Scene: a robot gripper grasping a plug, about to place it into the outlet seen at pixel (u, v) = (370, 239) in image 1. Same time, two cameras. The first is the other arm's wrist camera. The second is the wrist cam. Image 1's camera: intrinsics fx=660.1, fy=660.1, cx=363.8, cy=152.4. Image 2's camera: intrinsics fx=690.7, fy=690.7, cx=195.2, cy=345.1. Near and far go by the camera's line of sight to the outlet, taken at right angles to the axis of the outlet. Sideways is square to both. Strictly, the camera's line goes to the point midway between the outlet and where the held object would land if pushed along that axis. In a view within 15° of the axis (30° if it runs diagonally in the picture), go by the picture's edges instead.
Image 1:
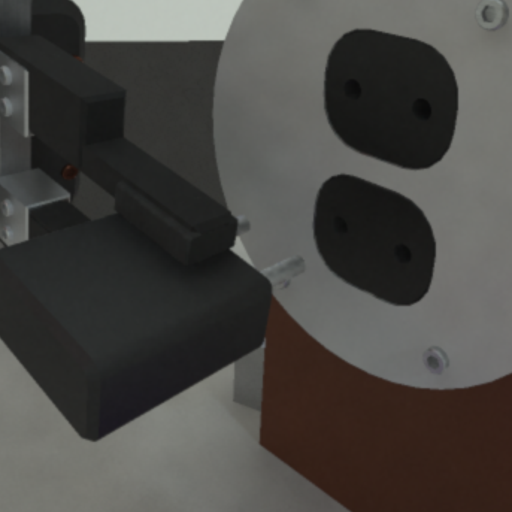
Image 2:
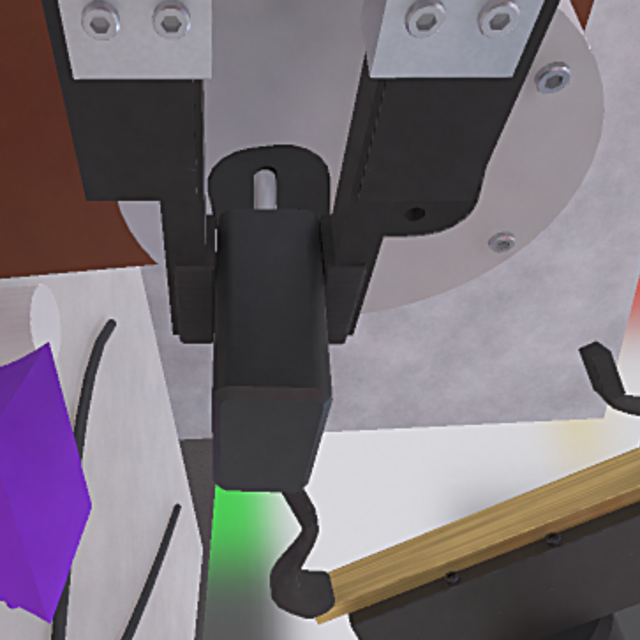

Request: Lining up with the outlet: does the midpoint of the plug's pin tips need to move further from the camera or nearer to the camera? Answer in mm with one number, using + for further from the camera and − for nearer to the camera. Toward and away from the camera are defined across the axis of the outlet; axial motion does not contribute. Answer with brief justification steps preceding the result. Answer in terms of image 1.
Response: Image 1: tip at [272, 242], outlet at [370, 239]
Image 2: tip at [261, 210], outlet at [270, 202]
Let g be the gap along the axis, d the offset away from image 1's camera, and s the offset downward in image 1
s ≈ -9.5 mm
In image 1 it looks 20.7 mm out along the axis: 0.67 g + 0.74 d + 0.03 s = 20.7
In image 2 it looks 1.5 mm out along the axis: 0.73 g - 0.5 d + 0.47 s = 1.5
Solving: g = 17.0 mm, d = 12.9 mm
So: -12.9
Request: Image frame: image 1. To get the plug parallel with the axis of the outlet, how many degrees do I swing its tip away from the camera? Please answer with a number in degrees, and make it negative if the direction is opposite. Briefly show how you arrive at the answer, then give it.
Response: Tip at [272, 242]
50 mm back along its center line: [65, 331]
If it were straight, that would be at [70, 332]
The difference has a component of 4.6 px further from the camera
At about 2.48 px/mm, that's 4.6 / 2.48 = 1.9 mm
Its back end leans asin(1.9 / 50) = 2° that way, so its tip points nearer to the camera
So: +2
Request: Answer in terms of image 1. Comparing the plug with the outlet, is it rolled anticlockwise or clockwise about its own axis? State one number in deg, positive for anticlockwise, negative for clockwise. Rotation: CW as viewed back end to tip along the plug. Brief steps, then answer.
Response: Across its tip, its midline runs from [240, 219] to [306, 267]
Matched to the outlet, that would run from [239, 225] to [307, 261]
So it's rolled about 8° clockwise
So: -8
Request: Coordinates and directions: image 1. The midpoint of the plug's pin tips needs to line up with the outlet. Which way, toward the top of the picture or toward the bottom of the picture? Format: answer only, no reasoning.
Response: down
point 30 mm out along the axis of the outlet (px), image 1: [283, 285]
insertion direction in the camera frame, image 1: [0.60, -0.21, 0.77]
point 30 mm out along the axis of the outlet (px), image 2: [274, 303]
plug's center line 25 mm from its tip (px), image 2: [263, 304]
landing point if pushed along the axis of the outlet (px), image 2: [259, 153]
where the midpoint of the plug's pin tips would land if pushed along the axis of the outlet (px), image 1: [319, 221]
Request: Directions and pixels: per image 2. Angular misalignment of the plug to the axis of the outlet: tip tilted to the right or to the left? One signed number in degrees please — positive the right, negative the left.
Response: +1
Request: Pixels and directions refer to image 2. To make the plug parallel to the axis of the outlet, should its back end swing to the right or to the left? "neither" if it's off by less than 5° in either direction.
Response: neither
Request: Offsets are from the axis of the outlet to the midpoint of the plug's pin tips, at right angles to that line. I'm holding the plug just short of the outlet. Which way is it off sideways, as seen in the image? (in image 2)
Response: Left.
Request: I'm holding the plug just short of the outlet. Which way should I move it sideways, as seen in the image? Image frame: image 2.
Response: Right.
